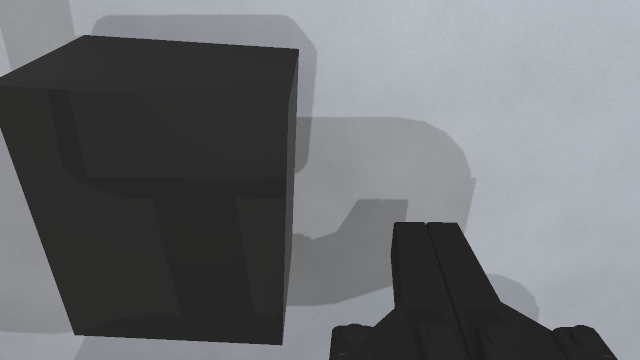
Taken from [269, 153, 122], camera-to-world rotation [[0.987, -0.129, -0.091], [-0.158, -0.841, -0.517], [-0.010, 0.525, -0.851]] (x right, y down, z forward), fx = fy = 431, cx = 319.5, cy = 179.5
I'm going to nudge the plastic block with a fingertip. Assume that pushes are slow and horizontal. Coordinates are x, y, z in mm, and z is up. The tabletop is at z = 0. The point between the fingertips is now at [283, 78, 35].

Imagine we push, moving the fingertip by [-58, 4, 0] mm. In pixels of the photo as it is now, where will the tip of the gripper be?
[200, 252]

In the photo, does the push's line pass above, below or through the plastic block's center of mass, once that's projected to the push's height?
Below it

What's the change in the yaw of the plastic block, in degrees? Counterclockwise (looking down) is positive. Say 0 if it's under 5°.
-10
